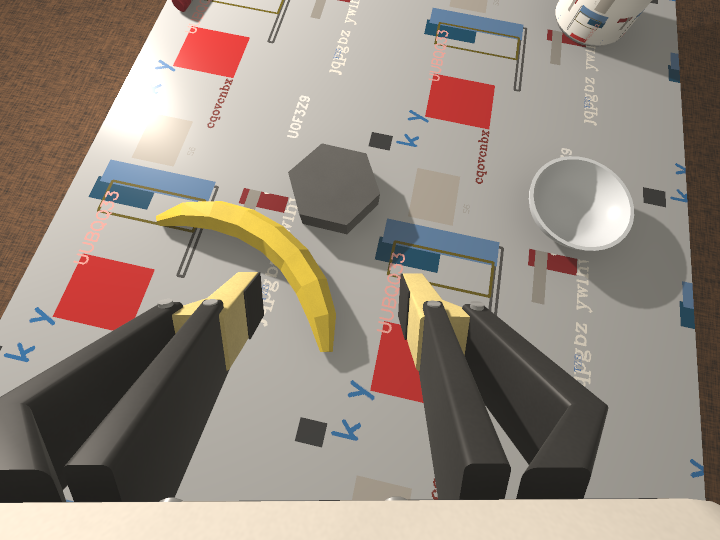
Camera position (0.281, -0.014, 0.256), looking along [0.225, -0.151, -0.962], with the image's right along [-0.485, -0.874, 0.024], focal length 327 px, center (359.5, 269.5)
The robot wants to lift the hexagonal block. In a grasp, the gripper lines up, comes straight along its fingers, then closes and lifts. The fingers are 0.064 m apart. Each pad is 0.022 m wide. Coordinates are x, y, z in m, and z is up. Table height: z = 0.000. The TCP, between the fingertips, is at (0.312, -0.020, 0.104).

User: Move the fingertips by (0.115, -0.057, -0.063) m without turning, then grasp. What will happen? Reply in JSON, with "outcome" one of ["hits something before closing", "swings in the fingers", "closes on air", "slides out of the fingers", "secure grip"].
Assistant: {"outcome": "closes on air"}

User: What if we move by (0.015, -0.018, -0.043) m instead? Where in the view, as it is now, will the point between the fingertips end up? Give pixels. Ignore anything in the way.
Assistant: (350, 273)

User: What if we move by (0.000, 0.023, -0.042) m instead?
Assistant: (300, 327)

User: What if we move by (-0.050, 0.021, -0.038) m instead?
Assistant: (343, 407)

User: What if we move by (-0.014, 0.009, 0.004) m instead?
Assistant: (327, 328)
